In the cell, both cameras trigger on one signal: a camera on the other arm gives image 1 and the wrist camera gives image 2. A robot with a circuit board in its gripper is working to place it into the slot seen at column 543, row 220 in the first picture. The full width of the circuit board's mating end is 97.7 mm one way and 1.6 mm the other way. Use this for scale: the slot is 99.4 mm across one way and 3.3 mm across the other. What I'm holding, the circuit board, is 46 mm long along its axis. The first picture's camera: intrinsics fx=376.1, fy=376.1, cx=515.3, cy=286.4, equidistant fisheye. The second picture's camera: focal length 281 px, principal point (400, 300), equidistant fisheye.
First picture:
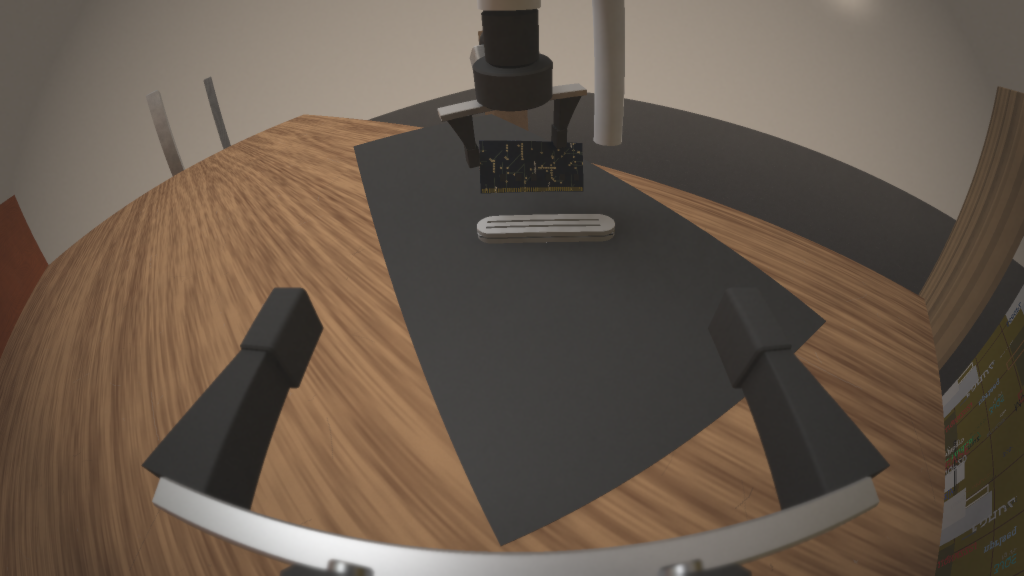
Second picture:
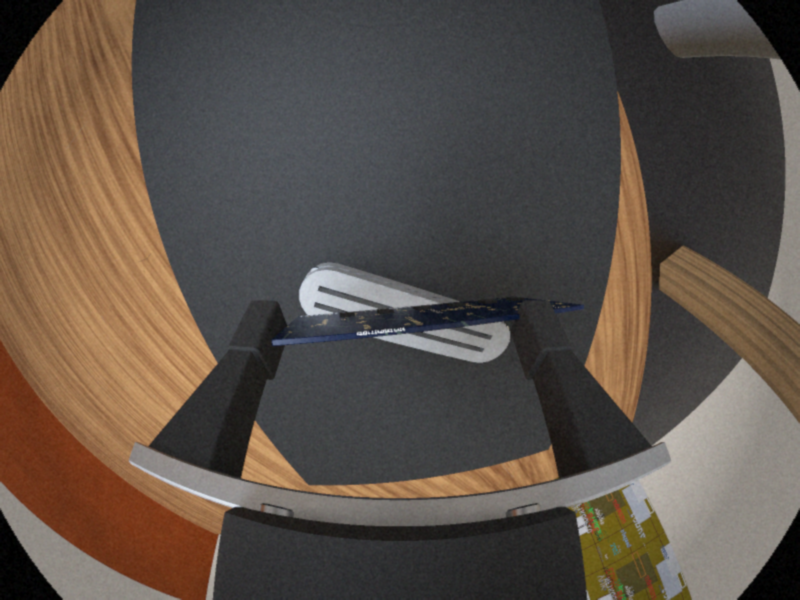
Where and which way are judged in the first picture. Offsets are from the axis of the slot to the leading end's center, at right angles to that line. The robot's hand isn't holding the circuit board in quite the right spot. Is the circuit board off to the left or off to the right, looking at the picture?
It's off to the left.
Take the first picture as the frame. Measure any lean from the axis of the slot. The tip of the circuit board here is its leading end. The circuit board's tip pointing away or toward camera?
toward
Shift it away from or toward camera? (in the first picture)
Toward
